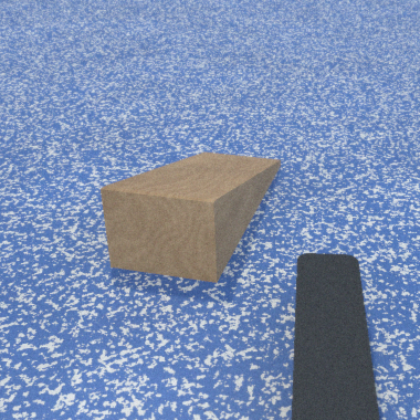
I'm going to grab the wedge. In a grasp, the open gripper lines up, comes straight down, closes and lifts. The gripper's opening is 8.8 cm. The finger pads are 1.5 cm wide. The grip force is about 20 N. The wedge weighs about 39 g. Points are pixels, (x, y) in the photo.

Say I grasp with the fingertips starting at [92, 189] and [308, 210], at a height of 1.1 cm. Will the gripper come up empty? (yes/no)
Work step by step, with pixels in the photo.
Way in: clear.
The fingers overlap it by 1.3 cm from their tips.
Width at the pads: 3.9 cm
Once gripped, the pads press on it head-on.
Weight: about 39 g
Center of mass: [197, 200], 0.0 cm horizontally from the middle of where it's gripped
The pads can hold that.
Answer: no
